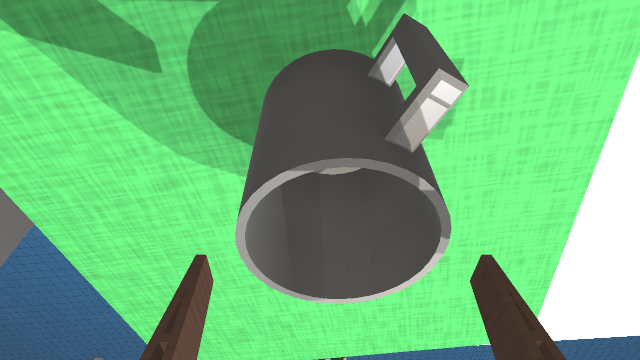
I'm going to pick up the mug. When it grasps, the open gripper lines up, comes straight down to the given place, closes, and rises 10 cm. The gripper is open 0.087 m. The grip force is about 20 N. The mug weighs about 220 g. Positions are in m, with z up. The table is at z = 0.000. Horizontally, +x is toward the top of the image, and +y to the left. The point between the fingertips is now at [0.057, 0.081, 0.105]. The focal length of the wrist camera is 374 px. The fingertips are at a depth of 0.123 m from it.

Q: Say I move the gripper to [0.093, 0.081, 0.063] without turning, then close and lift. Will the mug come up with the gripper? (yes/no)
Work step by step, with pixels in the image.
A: Open fingertips: [218, 104] and [464, 106]
Their height above the table: 0.063 m
Way in: clear.
The fingers overlap it by 0.027 m from their tips.
Width at the pads: 0.041 m
Once gripped, the pads press on it head-on.
Weight: about 220 g
Center of mass: [343, 151], 0.035 m horizontally from the middle of where it's gripped
The pads can hold that.
Answer: yes
